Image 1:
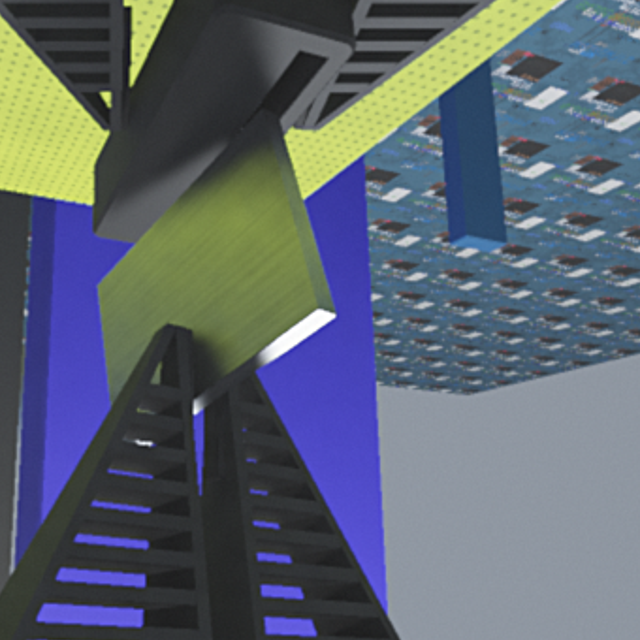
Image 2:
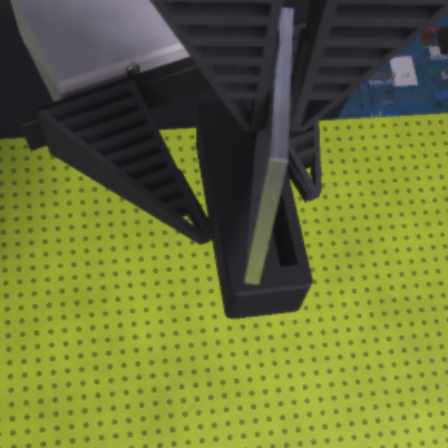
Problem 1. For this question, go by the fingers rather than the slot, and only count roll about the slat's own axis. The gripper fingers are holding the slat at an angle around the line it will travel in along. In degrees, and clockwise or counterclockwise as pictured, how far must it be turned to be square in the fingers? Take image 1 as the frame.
6 degrees, counterclockwise
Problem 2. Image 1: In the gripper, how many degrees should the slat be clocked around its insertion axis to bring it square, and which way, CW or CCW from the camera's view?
6° CCW
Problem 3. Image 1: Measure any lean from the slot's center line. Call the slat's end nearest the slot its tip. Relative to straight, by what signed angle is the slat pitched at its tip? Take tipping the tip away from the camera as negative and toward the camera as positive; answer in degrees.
-8°
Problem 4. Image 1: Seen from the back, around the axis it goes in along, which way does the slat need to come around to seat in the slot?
Counterclockwise
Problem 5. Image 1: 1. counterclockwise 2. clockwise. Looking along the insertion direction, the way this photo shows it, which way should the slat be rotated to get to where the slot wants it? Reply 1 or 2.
1
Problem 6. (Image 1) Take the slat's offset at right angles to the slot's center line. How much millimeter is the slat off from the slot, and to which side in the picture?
12.0 mm to the left
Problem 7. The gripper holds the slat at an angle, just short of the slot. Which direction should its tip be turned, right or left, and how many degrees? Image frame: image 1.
Right, 7 degrees
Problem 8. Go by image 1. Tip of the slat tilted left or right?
Left
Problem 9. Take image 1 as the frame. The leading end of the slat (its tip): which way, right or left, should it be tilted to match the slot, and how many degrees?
Right, 7°
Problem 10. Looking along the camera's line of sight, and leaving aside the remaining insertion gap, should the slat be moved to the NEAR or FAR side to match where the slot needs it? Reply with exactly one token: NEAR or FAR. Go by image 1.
NEAR
